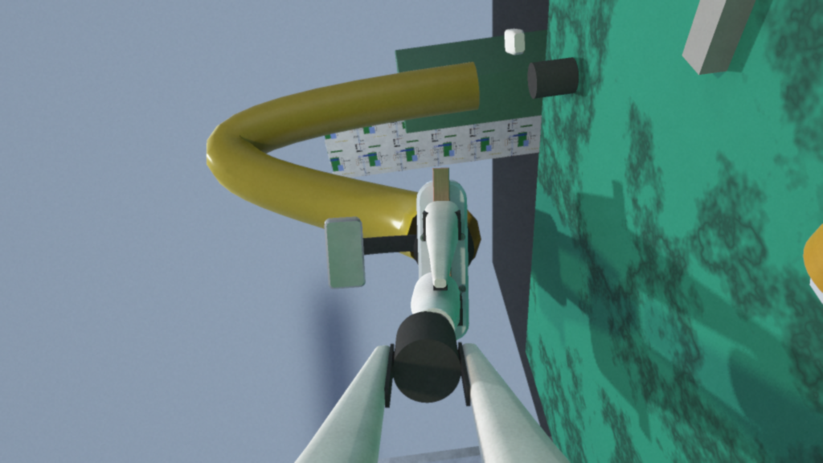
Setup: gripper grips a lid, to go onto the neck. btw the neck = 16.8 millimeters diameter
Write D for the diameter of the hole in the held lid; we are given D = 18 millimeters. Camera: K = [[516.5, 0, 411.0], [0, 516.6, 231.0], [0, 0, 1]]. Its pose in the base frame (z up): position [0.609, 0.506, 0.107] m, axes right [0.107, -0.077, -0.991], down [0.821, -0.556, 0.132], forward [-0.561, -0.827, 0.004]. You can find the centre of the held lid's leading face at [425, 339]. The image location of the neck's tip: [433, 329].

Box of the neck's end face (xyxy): [411, 308, 455, 350]
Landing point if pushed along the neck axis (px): [427, 323]
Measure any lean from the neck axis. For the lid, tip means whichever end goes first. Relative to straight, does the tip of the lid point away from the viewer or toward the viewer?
toward
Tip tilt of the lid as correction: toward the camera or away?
As correction, the tip should be tilted 4° away from the camera.
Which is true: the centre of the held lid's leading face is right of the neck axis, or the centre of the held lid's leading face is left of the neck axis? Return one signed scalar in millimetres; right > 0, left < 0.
-2.4
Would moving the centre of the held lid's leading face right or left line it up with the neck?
Right
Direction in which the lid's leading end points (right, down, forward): [0.02, -0.20, 0.98]
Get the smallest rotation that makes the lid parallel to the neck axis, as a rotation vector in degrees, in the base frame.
[2, -2, 4]
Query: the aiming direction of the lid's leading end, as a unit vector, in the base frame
[-0.71, -0.70, -0.04]
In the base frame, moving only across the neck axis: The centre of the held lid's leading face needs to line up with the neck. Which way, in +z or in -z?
-z
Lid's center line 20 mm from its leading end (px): [426, 364]
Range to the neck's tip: 20.3 cm
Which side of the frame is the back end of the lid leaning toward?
Right
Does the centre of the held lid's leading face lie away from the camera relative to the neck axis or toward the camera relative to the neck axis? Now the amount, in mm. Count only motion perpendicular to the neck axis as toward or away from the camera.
Toward, 2.0 mm
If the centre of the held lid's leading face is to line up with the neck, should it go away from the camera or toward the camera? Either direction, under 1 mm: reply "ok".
Away
